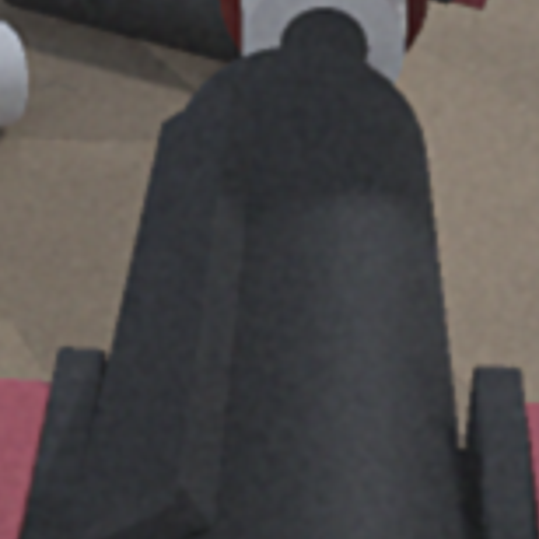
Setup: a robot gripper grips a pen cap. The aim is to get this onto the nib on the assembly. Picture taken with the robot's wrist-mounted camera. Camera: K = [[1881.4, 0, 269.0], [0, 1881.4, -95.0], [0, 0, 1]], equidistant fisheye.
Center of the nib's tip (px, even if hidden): x=323, y=91
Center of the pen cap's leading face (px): x=298, y=164
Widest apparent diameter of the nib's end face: 57 px
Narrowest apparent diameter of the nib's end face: 53 px
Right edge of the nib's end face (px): x=351, y=92
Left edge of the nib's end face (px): x=294, y=90
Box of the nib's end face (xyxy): [294, 64, 351, 117]
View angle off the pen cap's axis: 23.4°
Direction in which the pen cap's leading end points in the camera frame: [0.03, -0.27, 0.96]
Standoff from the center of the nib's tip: 0.007 m
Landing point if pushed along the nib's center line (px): x=300, y=122
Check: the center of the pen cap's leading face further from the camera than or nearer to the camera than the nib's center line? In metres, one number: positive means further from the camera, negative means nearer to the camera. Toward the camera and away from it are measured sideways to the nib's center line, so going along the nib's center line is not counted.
0.002
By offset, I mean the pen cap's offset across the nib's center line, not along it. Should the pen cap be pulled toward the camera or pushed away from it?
pulled
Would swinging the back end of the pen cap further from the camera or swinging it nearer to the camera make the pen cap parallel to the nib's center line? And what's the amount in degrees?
0.0°
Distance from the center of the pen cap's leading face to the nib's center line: 0.003 m
